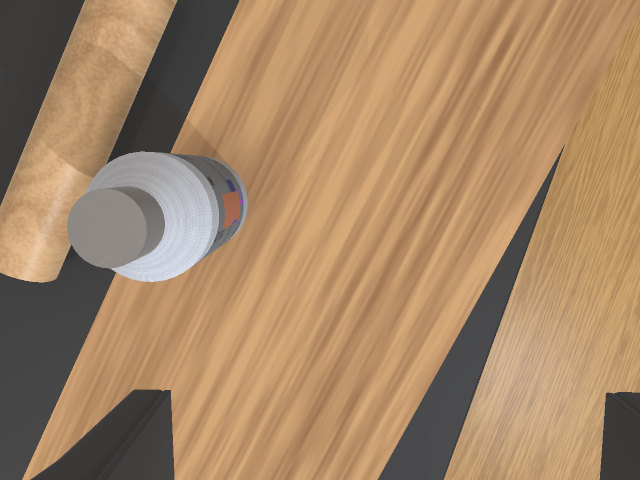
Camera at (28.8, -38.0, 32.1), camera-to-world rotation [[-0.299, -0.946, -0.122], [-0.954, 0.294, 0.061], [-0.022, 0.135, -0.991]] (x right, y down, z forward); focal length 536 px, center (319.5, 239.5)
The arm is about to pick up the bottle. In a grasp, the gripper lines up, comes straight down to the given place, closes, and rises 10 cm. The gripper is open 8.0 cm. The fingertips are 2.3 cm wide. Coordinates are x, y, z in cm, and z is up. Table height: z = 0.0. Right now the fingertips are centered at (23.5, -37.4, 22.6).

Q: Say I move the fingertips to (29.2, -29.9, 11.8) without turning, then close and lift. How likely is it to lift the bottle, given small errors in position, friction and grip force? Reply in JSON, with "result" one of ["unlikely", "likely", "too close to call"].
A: {"result": "likely"}

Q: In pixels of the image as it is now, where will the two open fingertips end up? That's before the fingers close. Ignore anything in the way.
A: (25, 222) and (232, 222)

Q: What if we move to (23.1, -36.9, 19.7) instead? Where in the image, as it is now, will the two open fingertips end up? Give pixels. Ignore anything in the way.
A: (195, 406) and (524, 409)

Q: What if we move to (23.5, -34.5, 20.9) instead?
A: (75, 445) and (432, 448)

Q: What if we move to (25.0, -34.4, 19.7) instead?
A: (75, 364) and (404, 365)
